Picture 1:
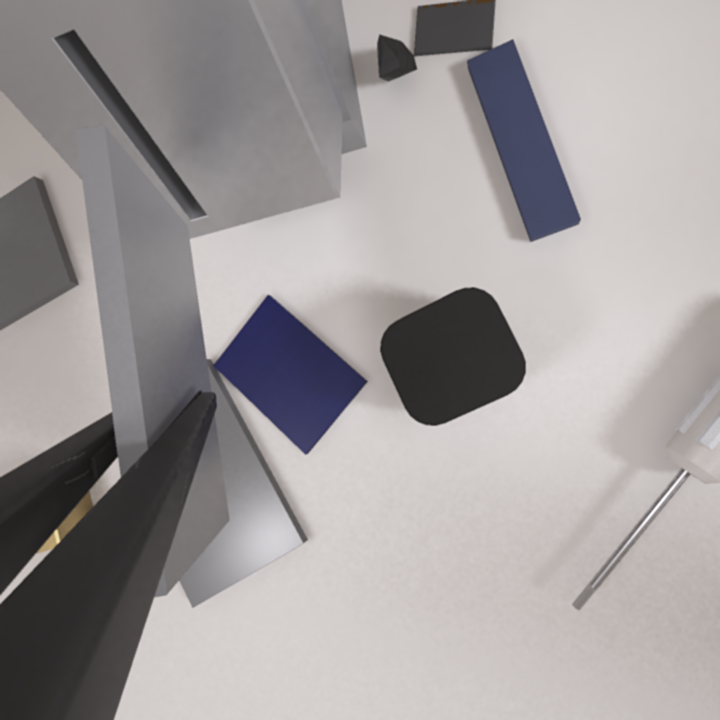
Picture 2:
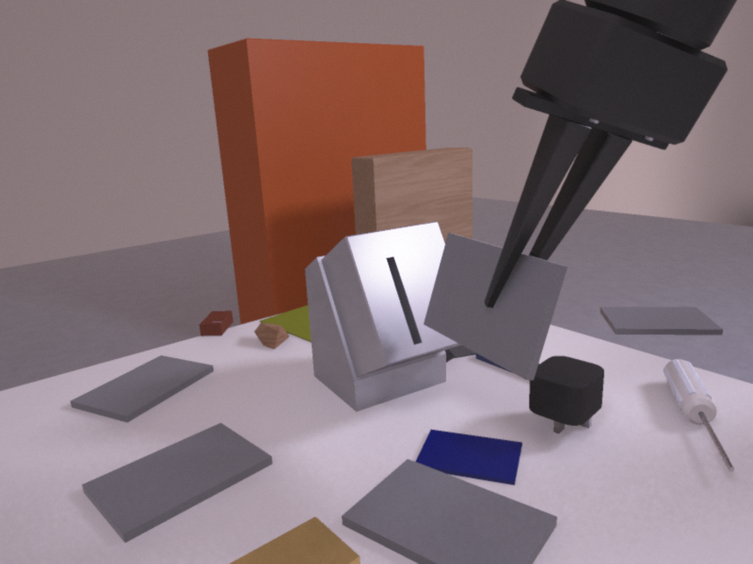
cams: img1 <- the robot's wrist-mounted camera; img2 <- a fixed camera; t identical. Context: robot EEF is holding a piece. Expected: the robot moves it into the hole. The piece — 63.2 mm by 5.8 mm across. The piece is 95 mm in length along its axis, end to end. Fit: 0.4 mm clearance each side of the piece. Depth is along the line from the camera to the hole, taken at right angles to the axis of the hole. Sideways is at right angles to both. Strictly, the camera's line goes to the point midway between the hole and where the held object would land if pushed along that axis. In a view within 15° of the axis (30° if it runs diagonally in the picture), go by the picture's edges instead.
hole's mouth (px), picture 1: (141,140)
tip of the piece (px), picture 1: (144,187)
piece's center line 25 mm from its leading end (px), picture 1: (157,280)
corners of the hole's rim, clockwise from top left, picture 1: (53,38), (73,29), (207,215), (190,220)
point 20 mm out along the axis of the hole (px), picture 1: (125,181)
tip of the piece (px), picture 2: (438,279)
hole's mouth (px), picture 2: (403,299)
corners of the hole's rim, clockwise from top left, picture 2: (386,257), (393,256), (422,342), (414,344)
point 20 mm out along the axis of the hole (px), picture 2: (417,291)
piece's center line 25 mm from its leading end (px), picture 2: (462,289)
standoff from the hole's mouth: 31 mm
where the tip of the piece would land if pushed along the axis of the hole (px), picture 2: (416,292)
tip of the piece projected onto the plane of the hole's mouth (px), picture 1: (168,120)
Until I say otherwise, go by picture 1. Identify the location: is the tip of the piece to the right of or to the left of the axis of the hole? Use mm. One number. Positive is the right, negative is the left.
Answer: +5
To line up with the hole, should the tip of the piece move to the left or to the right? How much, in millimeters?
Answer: left, 5 mm
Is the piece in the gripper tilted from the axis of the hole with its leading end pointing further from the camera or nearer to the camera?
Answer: nearer
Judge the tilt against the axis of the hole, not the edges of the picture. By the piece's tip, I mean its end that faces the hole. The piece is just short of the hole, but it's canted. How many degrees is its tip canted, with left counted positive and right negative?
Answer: +24°
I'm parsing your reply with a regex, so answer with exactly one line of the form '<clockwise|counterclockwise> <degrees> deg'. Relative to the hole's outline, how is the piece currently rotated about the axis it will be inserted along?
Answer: clockwise 19 deg
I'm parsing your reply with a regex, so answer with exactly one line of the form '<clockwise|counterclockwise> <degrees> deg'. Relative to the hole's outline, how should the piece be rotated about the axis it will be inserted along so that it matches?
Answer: counterclockwise 19 deg
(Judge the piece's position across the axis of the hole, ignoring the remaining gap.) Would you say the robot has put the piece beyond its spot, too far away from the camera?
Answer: No
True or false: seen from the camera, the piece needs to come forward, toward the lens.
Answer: False
